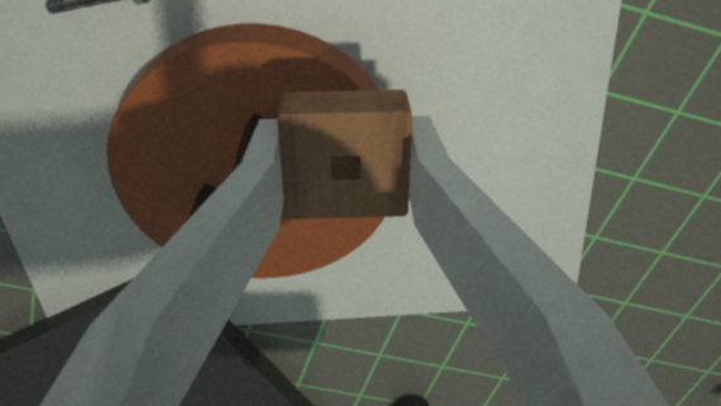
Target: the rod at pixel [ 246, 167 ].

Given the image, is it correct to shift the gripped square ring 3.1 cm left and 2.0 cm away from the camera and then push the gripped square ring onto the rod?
Not yet. Twist the gripped square ring 35 degrees clockwise, as seen from its tail end. Then make that move, and guide it straight on.
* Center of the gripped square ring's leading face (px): [345, 142]
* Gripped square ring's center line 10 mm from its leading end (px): [345, 162]
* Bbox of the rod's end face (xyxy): [232, 155, 261, 179]
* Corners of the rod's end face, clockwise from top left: [242, 155], [261, 164], [250, 179], [232, 169]
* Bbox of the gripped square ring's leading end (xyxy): [281, 89, 407, 191]
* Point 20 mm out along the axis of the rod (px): [236, 208]
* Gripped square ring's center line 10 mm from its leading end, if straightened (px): [345, 162]
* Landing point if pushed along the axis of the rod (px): [344, 129]
